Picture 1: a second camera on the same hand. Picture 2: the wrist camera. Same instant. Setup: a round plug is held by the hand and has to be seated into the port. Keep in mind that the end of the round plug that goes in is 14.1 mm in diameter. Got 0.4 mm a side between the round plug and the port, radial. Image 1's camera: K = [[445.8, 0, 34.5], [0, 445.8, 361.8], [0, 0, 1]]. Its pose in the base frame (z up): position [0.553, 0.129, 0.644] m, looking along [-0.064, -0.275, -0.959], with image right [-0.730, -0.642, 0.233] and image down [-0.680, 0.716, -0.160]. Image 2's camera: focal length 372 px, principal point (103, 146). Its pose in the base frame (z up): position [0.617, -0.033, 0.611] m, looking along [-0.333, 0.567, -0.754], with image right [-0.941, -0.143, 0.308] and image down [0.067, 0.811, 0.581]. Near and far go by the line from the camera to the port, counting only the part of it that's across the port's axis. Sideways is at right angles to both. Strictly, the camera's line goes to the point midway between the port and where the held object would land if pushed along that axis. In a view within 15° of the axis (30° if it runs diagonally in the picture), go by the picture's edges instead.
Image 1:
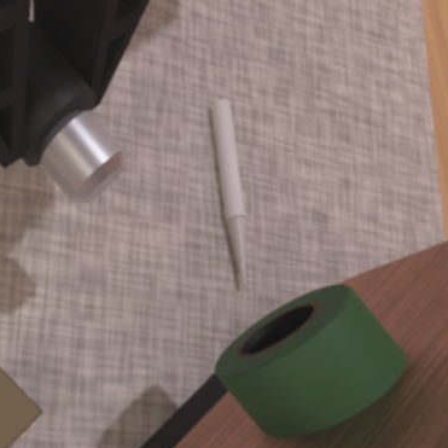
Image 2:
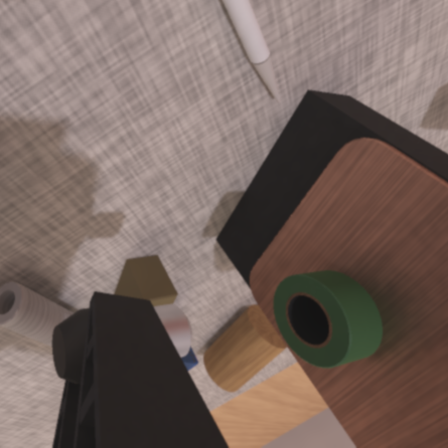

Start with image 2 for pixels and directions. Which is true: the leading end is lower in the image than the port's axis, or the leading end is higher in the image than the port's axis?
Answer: higher
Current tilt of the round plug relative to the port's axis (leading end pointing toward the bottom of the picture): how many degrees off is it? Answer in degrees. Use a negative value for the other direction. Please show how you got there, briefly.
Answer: Leading end at (182, 328)
30 mm back along its center line: (87, 346)
If it were straight, that would be at (87, 346)
The difference has a component of 0.6 px toward the top of the picture
At about 4.26 px/mm, that's 0.6 / 4.26 = 0.1 mm
Its back end leans asin(0.1 / 30) = 0° that way
So: 0
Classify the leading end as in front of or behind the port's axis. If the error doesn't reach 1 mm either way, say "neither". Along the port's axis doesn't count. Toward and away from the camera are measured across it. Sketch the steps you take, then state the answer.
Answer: Image 2: leading end at (182, 328), port at (307, 319)
Image 1: leading end at (104, 185), port at (275, 330)
Let g be the gap along the axis, d the offset away from image 2's camera, and s the offset downward in image 2
s ≈ -4.4 mm
In image 2 it looks 33.6 mm out along the axis: 0.66 g + 0.75 d + 0.02 s = 33.6
In image 1 it looks 42.3 mm out along the axis: 0.96 g - 0.08 d - 0.27 s = 42.3
Solving: g = 43.4 mm, d = 6.7 mm
So: behind
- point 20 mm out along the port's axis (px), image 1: (210, 250)
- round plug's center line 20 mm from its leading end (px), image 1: (41, 108)
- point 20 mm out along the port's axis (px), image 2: (261, 329)
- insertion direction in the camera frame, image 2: [0.91, 0.04, 0.40]
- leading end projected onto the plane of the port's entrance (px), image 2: (286, 308)
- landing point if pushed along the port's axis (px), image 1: (239, 350)
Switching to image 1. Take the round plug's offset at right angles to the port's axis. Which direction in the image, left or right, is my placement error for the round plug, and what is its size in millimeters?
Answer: Left, 7.4 mm
